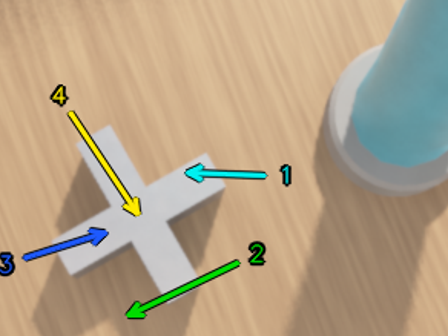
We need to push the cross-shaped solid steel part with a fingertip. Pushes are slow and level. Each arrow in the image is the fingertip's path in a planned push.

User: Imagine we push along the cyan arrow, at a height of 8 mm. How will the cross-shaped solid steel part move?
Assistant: It slides, and turns counterclockwise by about 10° (seen from above).
